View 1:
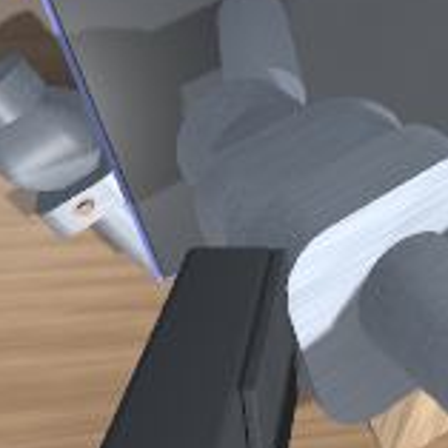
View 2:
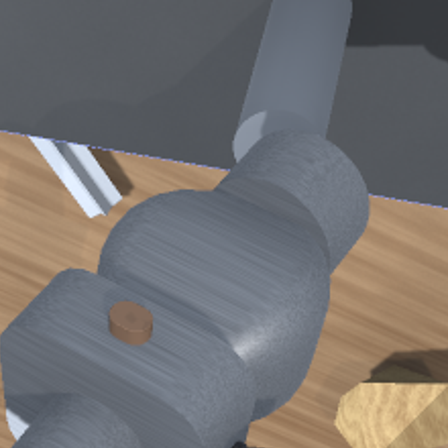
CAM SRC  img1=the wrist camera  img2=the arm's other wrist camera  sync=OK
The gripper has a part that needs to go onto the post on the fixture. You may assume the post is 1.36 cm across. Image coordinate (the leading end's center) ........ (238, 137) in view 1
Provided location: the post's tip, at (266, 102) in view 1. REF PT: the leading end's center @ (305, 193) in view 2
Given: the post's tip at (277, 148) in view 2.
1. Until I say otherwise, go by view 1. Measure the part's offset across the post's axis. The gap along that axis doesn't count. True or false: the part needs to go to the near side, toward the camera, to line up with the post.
True

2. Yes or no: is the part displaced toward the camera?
No

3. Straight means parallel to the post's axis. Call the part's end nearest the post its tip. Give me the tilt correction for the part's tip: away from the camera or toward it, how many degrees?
Toward the camera, 4°

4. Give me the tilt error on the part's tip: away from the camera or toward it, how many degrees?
Away from the camera, 4°
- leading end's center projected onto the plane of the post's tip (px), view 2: (313, 155)
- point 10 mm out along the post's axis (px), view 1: (272, 131)
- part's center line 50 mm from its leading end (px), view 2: (115, 418)
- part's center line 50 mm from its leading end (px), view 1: (395, 274)
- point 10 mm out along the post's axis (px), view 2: (266, 192)

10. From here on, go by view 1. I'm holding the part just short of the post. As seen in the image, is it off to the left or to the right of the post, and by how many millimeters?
To the left, 5.6 mm

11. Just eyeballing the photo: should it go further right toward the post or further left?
It should go further right.
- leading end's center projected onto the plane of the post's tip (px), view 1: (234, 111)

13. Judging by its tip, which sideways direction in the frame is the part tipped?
Left

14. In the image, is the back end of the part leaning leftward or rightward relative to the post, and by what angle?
Rightward, 20°

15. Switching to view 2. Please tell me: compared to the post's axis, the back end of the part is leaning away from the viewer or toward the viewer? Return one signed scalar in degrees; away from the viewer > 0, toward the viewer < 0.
1

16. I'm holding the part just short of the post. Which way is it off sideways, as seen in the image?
Right.

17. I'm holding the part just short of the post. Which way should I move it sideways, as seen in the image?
Left.
